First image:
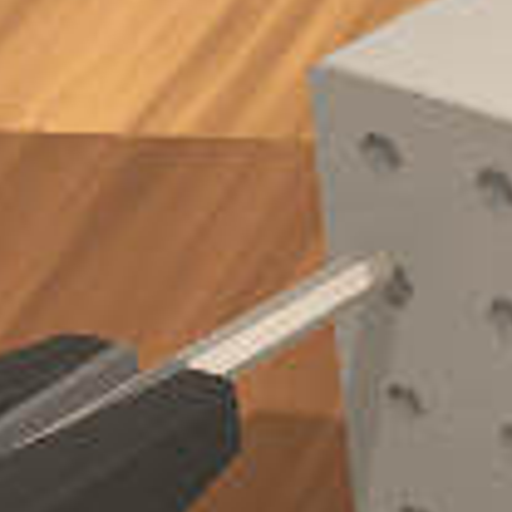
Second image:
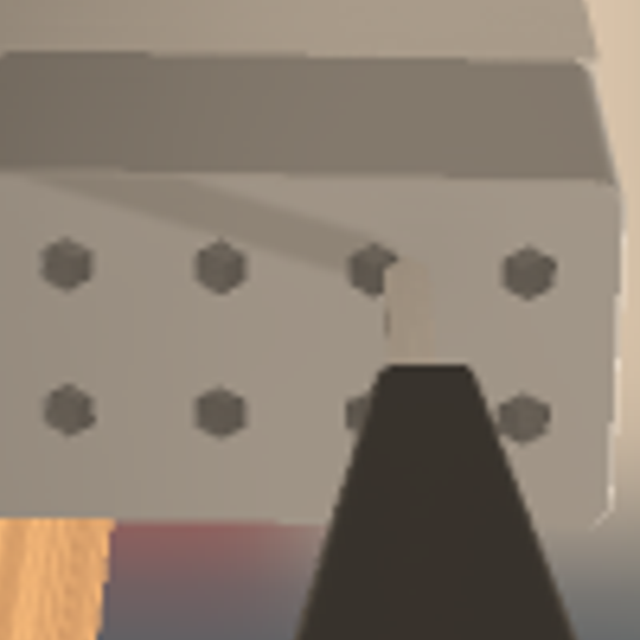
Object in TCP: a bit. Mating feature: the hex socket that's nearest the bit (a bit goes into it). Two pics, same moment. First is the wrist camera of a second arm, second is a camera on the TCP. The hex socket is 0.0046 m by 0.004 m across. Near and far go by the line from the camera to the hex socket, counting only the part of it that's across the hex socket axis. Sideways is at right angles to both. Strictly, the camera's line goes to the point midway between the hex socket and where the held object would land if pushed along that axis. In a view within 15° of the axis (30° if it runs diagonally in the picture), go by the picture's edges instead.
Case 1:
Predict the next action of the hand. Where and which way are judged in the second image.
Move the bit 2 mm left. Then slide it straight in.
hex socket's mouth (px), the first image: (393, 284)
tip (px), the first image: (378, 264)
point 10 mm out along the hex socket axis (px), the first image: (305, 339)
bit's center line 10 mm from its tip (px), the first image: (290, 316)
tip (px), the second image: (406, 278)
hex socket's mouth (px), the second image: (374, 270)
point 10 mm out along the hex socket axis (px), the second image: (373, 347)
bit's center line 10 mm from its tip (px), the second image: (411, 357)
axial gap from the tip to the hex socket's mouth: 1 mm
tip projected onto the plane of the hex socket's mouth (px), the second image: (406, 269)
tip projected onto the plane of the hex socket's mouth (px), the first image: (389, 257)
